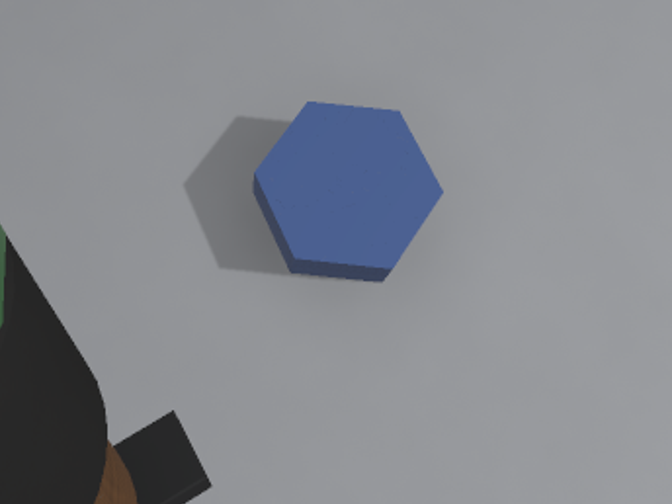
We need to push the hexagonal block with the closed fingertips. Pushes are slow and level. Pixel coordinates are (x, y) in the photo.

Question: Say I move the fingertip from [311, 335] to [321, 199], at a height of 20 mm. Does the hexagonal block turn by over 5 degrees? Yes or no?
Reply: Yes
